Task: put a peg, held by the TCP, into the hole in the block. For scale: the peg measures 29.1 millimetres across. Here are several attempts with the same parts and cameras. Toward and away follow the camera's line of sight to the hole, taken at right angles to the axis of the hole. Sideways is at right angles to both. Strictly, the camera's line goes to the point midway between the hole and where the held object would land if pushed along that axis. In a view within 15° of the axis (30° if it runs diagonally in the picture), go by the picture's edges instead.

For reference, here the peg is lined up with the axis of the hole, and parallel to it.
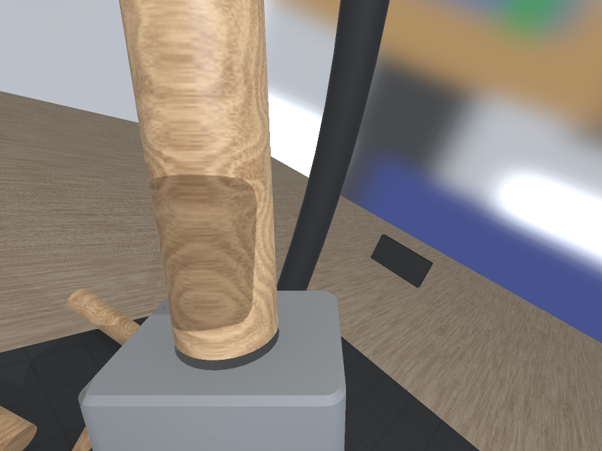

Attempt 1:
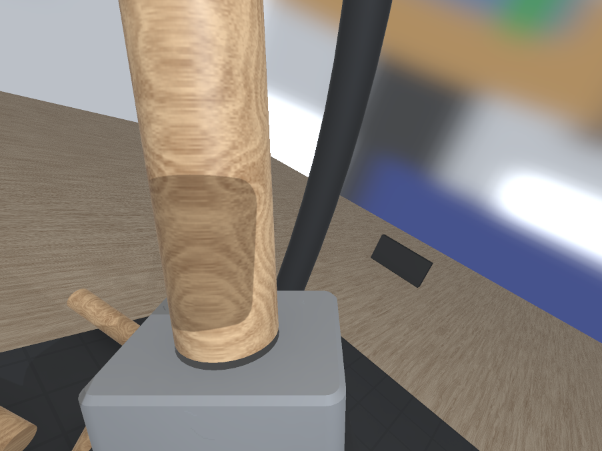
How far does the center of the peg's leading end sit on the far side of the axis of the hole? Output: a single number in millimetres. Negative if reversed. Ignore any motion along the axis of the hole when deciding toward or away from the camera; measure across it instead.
0.0
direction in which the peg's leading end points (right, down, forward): [0.00, 0.95, 0.31]

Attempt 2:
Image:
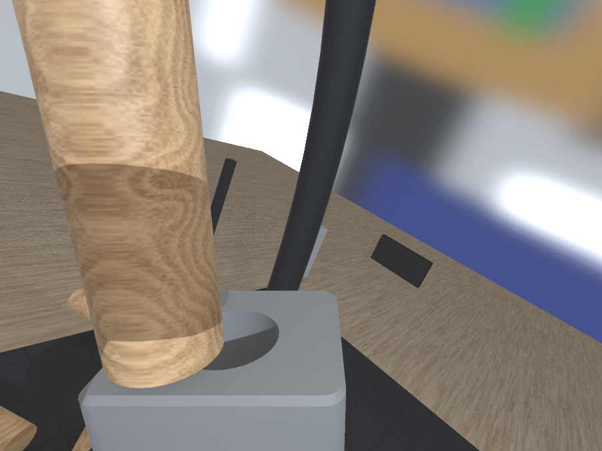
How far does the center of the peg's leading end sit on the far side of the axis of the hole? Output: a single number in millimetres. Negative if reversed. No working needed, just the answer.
-2.8
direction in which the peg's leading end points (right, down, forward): [0.00, 0.95, 0.32]

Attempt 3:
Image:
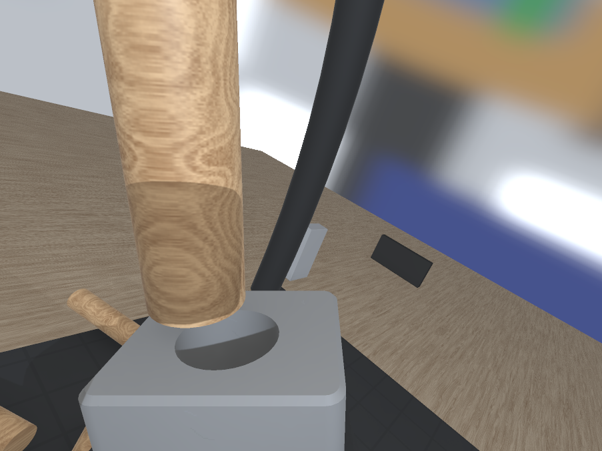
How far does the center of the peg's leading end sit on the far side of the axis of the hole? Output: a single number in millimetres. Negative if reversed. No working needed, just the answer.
+13.2
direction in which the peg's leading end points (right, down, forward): [-0.06, 0.92, 0.40]

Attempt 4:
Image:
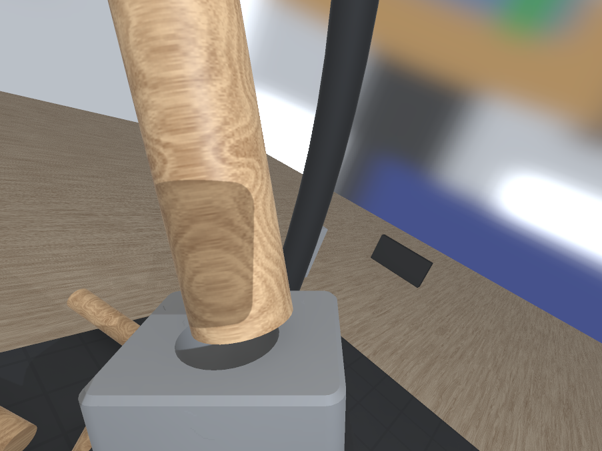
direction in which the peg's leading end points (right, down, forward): [0.14, 0.96, 0.22]

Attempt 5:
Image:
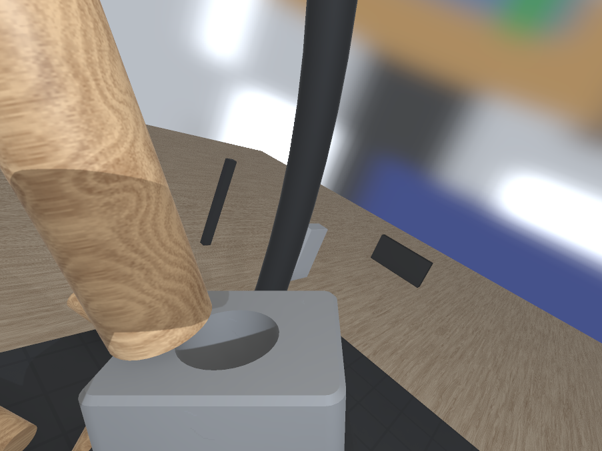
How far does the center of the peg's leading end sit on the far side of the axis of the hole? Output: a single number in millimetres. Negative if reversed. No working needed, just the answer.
+8.8
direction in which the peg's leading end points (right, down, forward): [0.15, 0.88, 0.45]
